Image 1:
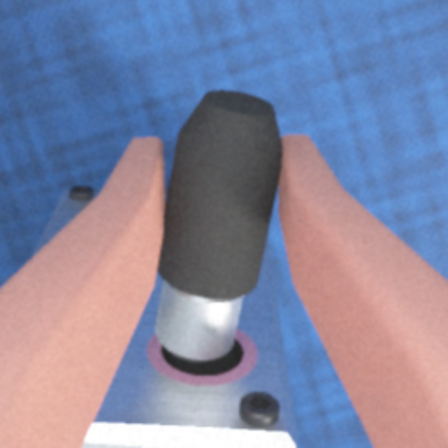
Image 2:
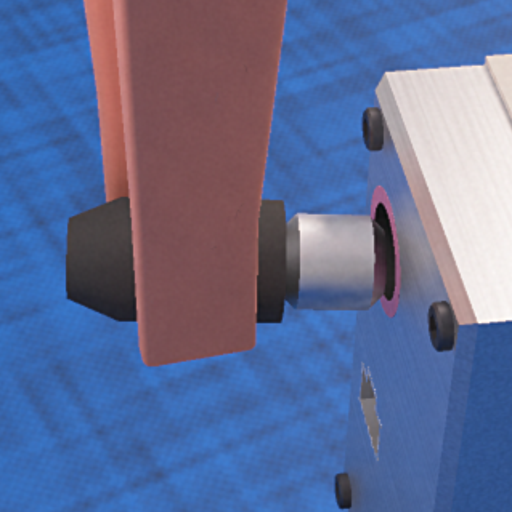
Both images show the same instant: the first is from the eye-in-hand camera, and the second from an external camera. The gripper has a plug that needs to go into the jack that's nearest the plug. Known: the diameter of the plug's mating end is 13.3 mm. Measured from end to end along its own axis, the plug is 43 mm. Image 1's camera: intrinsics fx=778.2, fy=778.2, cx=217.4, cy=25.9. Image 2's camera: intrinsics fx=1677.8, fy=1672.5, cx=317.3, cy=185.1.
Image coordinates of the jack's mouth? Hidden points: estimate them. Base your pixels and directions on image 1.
(202, 350)
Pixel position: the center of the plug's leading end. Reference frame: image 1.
(192, 344)
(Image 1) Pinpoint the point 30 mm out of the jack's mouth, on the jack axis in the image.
(212, 180)
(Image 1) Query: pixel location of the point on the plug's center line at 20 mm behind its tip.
(213, 236)
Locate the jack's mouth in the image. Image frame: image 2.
(384, 251)
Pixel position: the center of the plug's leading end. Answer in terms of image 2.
(382, 263)
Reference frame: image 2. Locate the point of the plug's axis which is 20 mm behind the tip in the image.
(237, 260)
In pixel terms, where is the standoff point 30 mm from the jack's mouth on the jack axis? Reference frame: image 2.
(170, 271)
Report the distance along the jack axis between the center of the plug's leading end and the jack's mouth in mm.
0.7 mm
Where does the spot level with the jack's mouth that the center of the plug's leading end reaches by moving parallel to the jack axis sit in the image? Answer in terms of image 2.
(387, 262)
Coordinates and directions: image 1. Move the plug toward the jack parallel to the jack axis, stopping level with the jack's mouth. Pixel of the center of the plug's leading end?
(192, 348)
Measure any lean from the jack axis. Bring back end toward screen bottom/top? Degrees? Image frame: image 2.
Toward screen bottom, 6.1°
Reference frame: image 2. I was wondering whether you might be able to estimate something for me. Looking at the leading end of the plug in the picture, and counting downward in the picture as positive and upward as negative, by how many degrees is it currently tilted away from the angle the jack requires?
+6.1°
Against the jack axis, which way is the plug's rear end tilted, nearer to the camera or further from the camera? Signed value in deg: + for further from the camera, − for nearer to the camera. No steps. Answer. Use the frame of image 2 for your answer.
3.6
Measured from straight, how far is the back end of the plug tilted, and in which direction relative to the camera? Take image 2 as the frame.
3.6°, away from the camera
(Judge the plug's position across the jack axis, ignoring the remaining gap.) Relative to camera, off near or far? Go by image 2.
Near
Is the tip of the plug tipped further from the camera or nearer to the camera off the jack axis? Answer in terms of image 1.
Further
